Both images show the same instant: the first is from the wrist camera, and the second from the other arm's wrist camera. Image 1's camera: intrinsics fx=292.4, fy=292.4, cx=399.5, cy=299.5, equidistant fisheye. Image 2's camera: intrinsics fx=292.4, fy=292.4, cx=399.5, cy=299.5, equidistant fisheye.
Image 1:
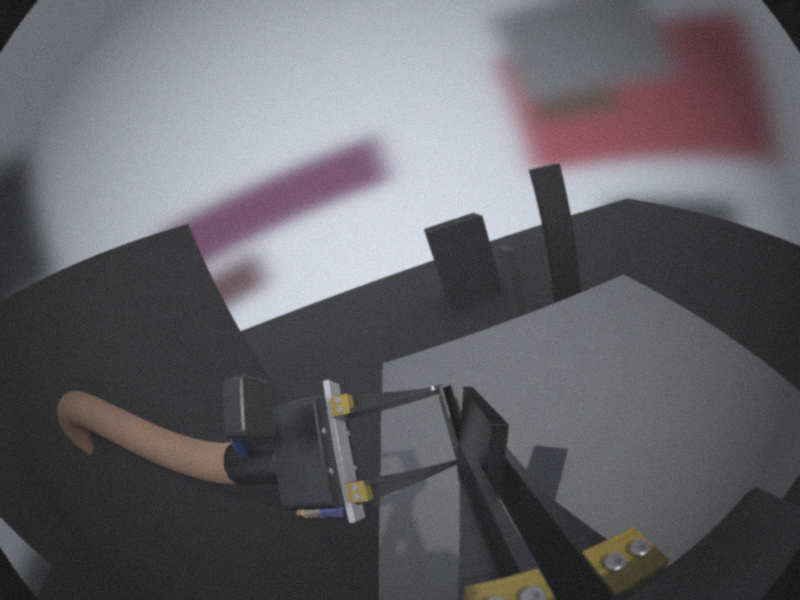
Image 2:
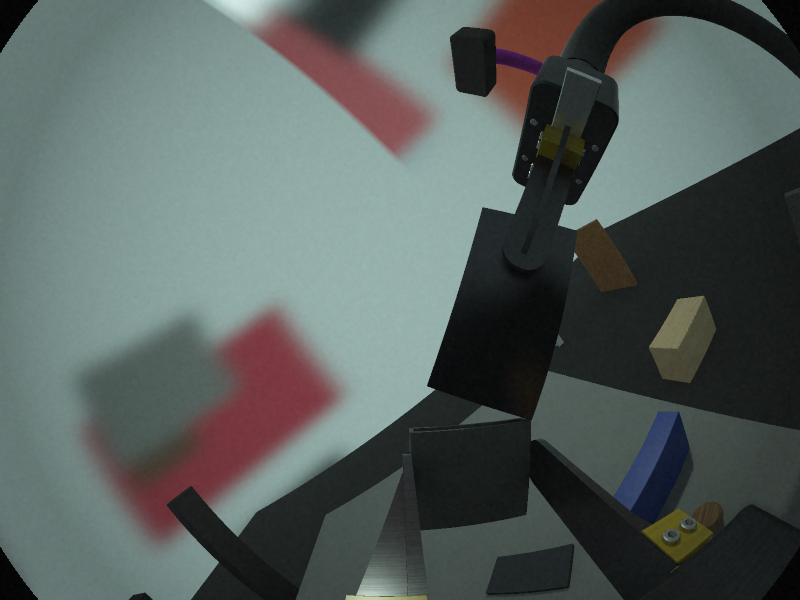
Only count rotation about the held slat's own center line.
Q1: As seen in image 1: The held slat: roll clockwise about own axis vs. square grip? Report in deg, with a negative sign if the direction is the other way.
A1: +6

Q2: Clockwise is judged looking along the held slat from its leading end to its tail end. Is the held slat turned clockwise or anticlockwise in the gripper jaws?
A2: anticlockwise

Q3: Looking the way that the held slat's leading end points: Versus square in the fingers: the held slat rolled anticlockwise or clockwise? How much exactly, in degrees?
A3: 6° clockwise
